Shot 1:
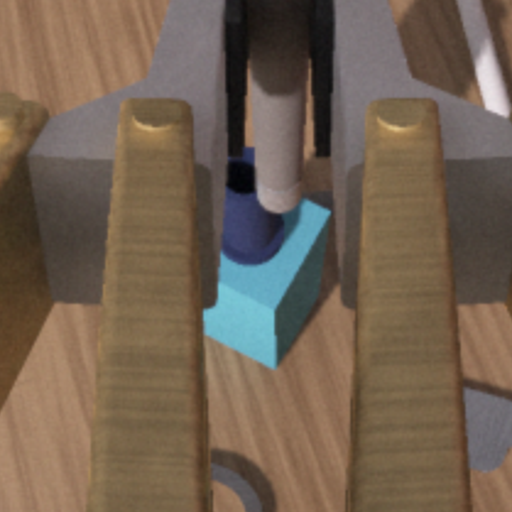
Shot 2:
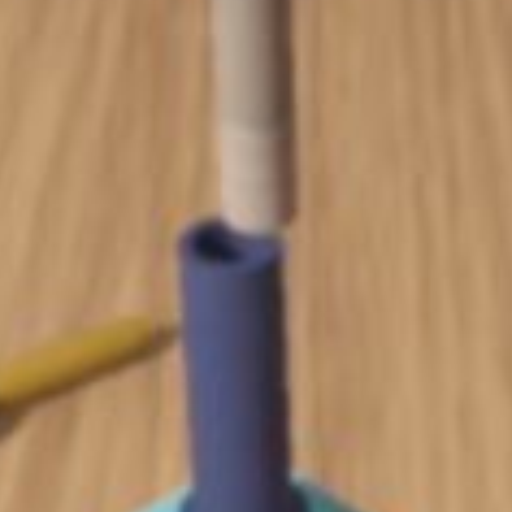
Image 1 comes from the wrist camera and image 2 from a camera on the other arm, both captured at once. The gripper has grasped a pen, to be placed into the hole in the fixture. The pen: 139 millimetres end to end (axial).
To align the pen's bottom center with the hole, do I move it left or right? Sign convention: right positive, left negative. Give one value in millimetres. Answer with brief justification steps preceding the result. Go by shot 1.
Bottom at (279, 193), hole at (244, 173)
Gap along the axis ≈ 8.6 mm
Pushed straight in, it lands at (279, 207)
Its miss has a component of 33.0 px right
Scale that way ≈ 4.98 px/mm
Offset = 33.0 / 4.98 = 6.6 mm
Final answer: -6.6
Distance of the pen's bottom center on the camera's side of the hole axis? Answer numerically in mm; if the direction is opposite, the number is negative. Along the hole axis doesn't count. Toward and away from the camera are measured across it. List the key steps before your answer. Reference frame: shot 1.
Shot 1: bottom at (279, 193), hole at (244, 173)
Shot 2: bottom at (262, 219), hole at (229, 242)
Let g be the gap along the axis, d the offset away from shot 1's camera, and s the offset to the right in shot 1
s ≈ 6.6 mm
In shot 1 it looks -4.5 mm out along the axis: 0.34 g + 0.94 d - 0.04 s = -4.5
In shot 2 it looks 2.3 mm out along the axis: 0.85 g + 0.5 d - 0.18 s = 2.3
Solving: g = 8.6 mm, d = -7.6 mm
Final answer: 7.6
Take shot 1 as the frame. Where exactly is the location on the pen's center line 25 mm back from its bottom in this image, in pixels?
(279, 148)
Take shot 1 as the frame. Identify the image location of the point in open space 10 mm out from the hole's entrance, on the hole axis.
(243, 156)
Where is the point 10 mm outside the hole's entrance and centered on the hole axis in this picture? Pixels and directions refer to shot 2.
(225, 167)
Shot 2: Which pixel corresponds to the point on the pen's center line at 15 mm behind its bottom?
(256, 101)
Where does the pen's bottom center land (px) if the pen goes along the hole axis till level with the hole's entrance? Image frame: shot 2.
(265, 284)
